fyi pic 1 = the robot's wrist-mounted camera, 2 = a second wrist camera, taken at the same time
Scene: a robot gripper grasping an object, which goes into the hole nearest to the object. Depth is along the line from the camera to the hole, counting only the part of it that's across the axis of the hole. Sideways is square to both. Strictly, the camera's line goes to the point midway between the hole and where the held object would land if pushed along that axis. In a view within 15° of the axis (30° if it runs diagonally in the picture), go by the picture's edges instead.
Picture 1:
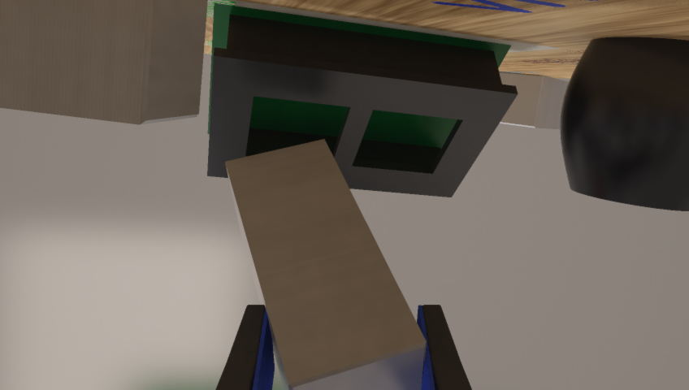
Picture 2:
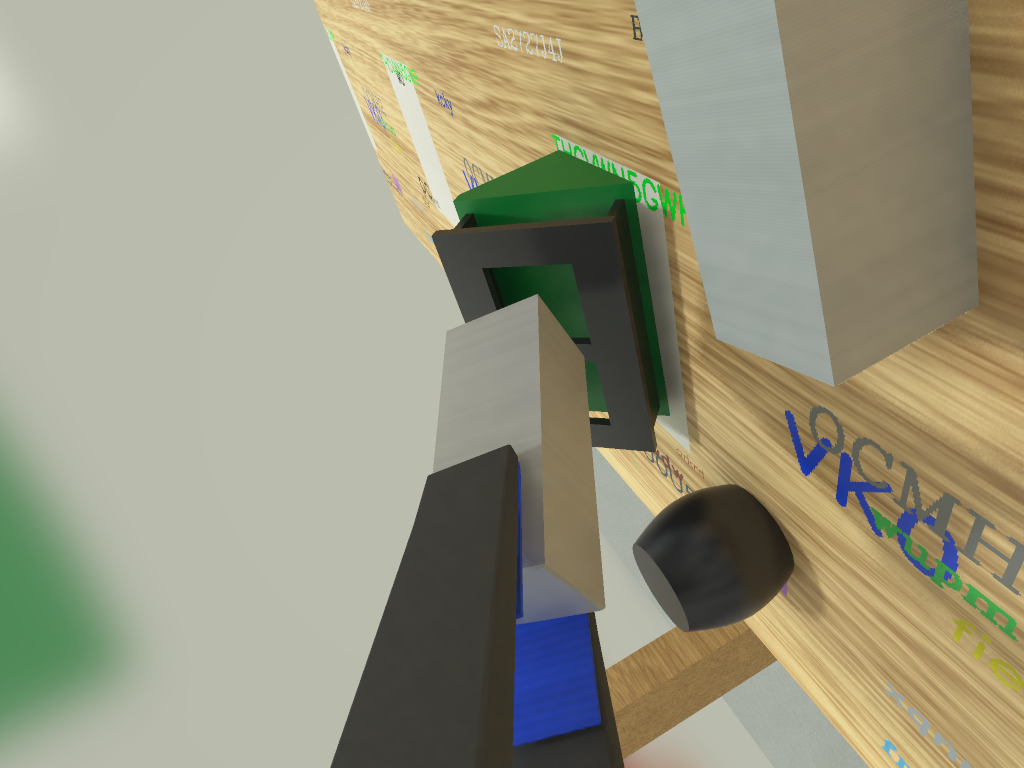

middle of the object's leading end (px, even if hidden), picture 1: [280, 187]
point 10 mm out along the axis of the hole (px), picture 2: [527, 324]
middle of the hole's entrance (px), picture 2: [537, 306]
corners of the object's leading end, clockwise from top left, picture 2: [449, 330], [536, 294], [581, 354], [500, 382]
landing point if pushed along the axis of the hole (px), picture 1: [281, 123]

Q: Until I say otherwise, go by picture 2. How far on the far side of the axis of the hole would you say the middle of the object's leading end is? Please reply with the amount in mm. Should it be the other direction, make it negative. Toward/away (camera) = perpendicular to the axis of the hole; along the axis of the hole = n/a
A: -6.6
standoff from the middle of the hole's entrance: 25.7 mm
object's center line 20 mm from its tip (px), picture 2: [516, 395]
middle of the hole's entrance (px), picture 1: [295, 132]
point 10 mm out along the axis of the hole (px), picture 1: [295, 156]
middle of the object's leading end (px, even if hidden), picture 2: [516, 342]
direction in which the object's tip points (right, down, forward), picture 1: [-0.31, -0.63, 0.71]
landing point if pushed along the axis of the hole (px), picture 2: [544, 293]
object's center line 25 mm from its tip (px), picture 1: [301, 241]

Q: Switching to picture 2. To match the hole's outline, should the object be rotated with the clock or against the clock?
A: with

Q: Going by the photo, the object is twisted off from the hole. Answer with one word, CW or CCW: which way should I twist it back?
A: CW

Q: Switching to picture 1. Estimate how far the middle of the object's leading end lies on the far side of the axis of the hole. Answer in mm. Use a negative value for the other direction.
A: -4.6

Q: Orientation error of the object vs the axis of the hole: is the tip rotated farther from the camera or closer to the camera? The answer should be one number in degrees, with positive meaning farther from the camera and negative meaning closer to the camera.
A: +16

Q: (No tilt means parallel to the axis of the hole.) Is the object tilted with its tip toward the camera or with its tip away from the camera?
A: It's tilted 16° with its tip away from the camera.
